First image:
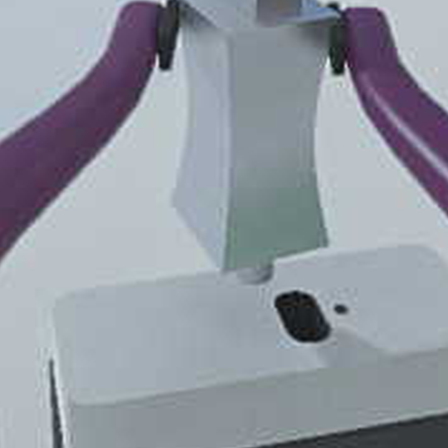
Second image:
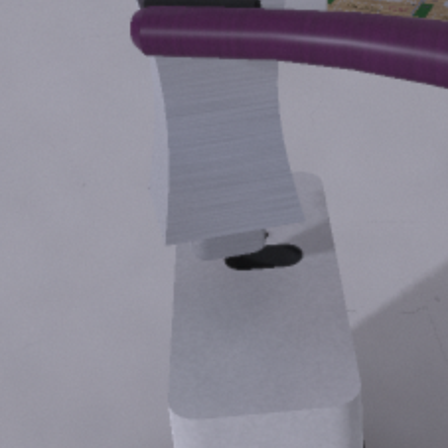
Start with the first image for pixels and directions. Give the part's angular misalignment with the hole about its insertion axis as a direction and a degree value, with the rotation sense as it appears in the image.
anticlockwise 10.3 deg

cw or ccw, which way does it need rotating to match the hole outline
cw

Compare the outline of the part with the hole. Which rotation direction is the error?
Counterclockwise

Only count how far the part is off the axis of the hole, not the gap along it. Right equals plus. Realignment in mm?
9 mm

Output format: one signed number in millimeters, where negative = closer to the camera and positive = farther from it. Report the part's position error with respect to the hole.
2

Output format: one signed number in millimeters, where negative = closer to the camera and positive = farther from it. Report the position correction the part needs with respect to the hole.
-2

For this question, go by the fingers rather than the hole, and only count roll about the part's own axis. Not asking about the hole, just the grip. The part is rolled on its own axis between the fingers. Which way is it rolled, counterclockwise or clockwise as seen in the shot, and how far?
Counterclockwise, 26.7°
